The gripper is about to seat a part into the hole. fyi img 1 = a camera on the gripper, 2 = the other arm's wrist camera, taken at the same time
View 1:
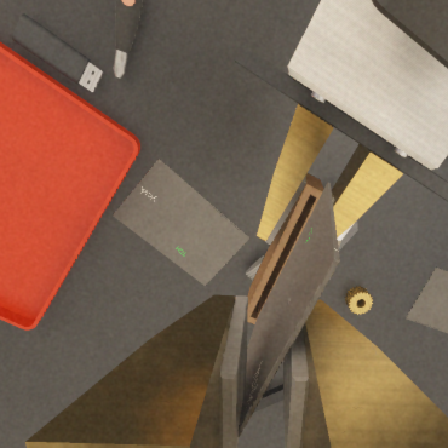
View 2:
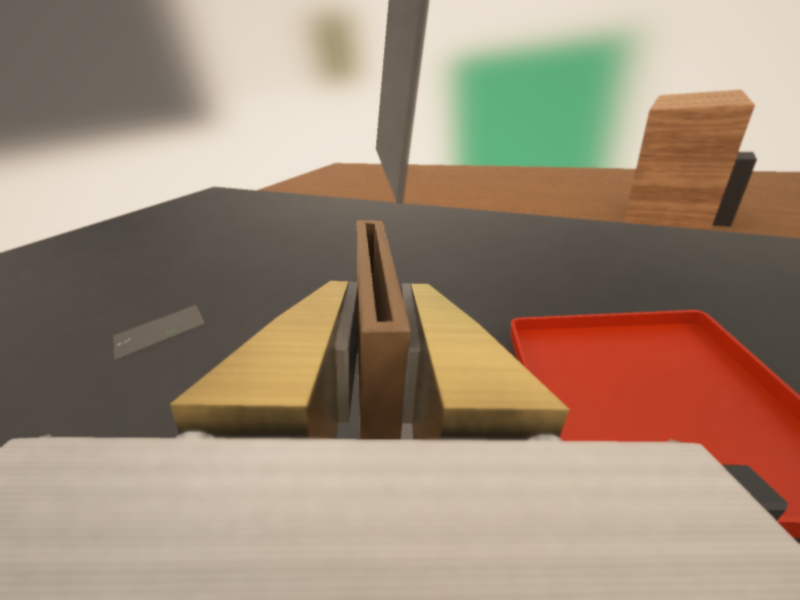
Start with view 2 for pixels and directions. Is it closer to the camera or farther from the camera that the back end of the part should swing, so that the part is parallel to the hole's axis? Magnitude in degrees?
closer, 0.6°

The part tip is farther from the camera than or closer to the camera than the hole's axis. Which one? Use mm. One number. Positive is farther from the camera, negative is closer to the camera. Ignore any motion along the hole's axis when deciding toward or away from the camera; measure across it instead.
-10

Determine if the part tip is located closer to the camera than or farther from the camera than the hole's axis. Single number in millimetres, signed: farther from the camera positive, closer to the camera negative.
-10

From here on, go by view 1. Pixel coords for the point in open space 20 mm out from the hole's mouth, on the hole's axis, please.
[280, 278]

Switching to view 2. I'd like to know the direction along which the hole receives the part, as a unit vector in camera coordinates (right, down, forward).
[-0.06, 0.87, 0.48]

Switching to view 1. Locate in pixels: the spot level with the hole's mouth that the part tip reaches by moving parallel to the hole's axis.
[291, 238]

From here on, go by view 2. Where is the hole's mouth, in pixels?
[375, 258]

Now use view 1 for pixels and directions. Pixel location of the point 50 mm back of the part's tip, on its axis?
[276, 314]

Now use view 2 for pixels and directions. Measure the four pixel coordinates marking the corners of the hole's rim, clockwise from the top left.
[365, 222], [374, 223], [393, 320], [376, 321]

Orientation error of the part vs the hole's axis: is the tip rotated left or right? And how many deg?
left, 3.9°

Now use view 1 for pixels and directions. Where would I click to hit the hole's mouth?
[281, 261]

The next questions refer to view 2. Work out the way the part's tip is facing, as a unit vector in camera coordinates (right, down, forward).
[-0.13, 0.87, 0.47]

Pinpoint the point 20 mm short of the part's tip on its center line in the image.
[397, 35]

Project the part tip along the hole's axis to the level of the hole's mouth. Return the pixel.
[380, 275]

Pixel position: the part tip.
[384, 167]

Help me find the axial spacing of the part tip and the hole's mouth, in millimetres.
22 mm

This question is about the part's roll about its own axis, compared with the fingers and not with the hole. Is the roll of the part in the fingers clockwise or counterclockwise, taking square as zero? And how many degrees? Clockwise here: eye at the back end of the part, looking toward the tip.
clockwise, 23.0°

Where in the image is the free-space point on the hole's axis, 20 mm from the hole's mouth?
[377, 170]

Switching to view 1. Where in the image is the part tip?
[291, 255]

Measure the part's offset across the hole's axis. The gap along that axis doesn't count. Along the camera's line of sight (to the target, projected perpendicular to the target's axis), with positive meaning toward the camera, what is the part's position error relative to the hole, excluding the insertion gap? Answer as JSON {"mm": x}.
{"mm": 9}

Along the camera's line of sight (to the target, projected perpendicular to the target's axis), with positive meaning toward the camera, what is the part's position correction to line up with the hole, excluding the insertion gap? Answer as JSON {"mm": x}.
{"mm": -9}
